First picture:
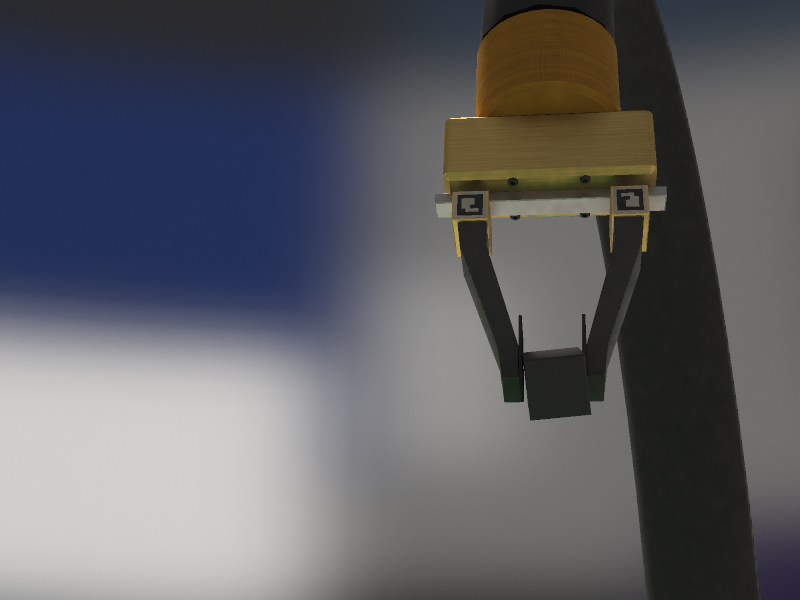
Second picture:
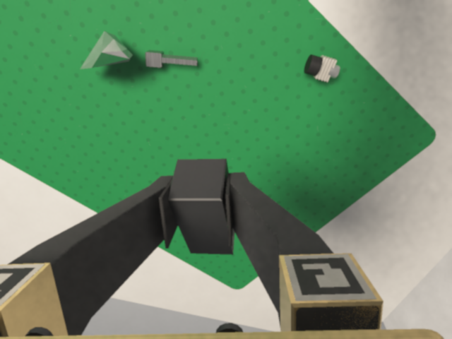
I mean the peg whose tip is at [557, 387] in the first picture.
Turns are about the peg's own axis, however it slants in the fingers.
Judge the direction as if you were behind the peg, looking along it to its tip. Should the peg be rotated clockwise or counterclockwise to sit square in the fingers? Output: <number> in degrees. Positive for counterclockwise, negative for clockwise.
5
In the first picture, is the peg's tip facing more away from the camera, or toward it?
Toward
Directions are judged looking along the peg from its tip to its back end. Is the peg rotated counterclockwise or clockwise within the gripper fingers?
Counterclockwise
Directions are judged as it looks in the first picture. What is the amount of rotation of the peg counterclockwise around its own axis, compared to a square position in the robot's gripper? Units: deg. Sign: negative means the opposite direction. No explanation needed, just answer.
5
